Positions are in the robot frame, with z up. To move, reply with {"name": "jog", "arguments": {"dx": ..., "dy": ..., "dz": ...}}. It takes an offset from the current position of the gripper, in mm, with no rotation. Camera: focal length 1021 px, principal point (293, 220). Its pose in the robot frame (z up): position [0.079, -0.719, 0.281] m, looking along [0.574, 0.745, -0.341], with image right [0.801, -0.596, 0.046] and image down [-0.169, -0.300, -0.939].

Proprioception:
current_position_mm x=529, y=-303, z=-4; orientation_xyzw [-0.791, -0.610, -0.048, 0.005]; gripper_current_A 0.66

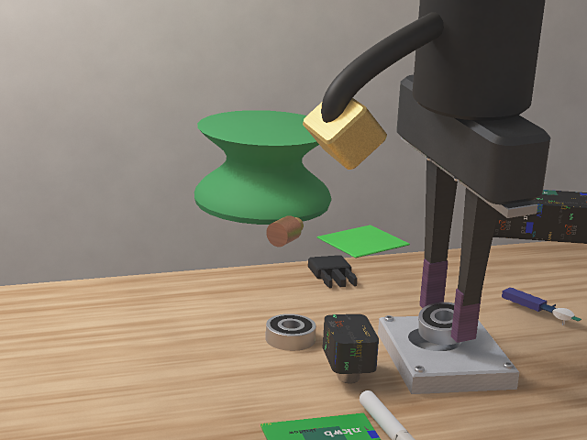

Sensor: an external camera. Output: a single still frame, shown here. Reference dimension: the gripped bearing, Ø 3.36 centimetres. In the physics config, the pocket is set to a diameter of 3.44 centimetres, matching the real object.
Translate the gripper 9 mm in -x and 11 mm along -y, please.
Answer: {"name": "jog", "arguments": {"dx": -9, "dy": -11, "dz": 0}}
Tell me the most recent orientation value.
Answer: [-0.791, -0.610, -0.048, 0.005]
